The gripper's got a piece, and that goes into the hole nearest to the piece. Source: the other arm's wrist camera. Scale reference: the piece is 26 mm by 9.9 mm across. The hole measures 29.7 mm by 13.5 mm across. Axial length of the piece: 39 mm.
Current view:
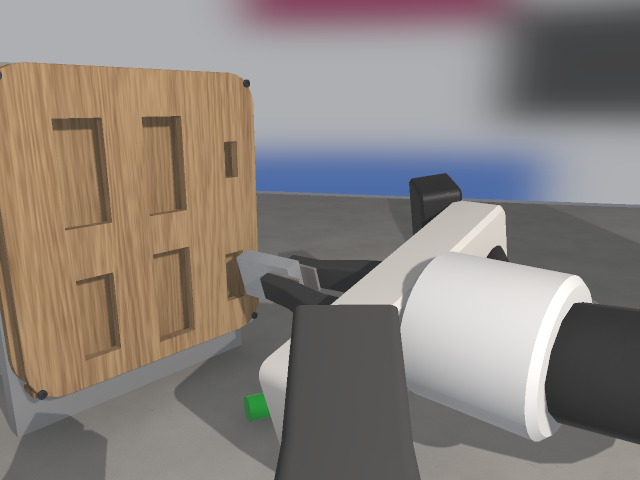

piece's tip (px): (247, 272)
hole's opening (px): (236, 276)
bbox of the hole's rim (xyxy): [226, 250, 245, 301]
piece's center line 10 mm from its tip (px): (259, 275)
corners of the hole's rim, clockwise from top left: (226, 255), (243, 250), (245, 295), (228, 301)
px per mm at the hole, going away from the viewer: 1.2
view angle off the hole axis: 42 degrees
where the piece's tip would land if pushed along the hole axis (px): (236, 268)
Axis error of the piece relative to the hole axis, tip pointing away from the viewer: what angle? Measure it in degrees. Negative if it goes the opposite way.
-4
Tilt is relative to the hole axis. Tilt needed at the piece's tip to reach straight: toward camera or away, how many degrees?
Away, 4°
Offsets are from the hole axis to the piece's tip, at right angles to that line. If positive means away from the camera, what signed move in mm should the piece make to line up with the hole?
+2 mm
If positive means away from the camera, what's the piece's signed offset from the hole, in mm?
-2 mm
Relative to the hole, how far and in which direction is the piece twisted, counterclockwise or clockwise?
It's twisted 17° counterclockwise.
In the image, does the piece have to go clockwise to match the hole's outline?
Yes.
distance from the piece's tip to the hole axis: 5 mm
